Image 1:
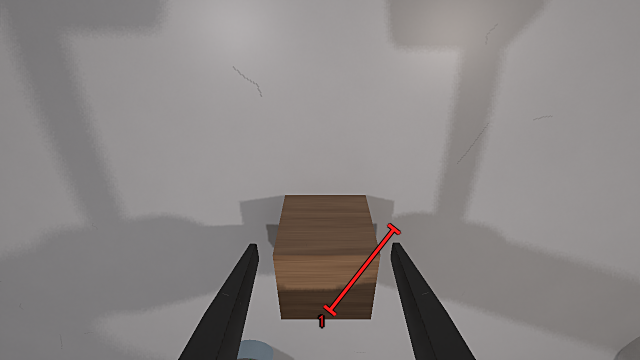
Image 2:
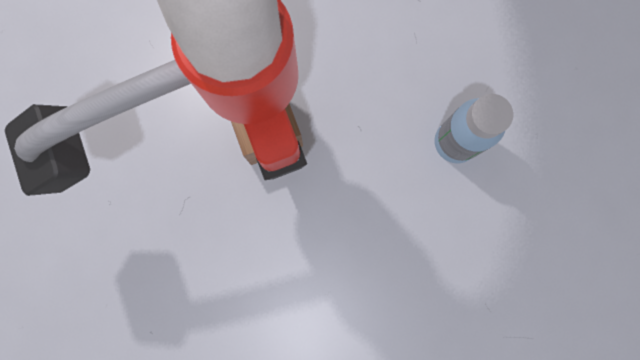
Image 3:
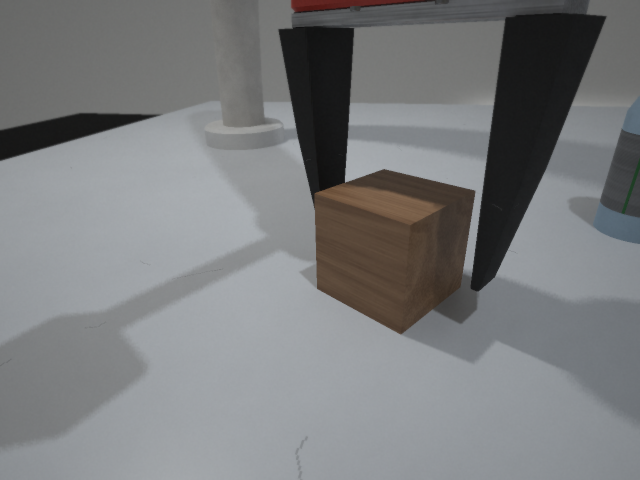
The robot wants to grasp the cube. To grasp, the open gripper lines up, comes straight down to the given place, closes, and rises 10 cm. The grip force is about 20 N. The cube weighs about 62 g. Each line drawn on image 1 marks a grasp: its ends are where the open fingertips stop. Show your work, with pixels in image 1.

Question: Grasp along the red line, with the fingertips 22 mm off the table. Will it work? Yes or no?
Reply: Open fingertips: (329, 310) and (393, 229)
Way in: clear.
The fingers overlap it by 25 mm from their tips.
They meet a corner or a slope.
That's too steep for friction to hold.
Answer: No
